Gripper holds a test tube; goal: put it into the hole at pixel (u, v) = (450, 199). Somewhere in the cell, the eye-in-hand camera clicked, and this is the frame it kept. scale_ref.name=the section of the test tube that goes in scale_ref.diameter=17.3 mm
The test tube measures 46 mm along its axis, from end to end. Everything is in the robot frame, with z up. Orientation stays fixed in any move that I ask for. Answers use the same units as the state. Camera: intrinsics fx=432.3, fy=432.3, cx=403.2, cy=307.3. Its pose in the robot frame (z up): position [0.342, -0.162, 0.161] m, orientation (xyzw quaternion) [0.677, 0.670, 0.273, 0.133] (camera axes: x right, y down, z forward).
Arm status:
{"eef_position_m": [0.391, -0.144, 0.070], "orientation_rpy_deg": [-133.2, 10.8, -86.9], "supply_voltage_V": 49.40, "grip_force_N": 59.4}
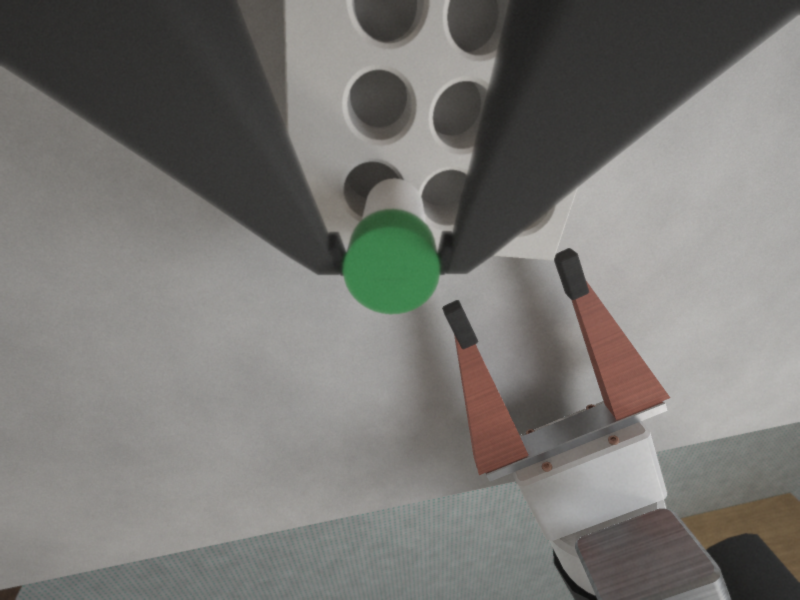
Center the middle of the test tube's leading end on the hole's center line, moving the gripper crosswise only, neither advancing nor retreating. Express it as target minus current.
[-0.002, 0.017, 0.002]

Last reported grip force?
59.4 N
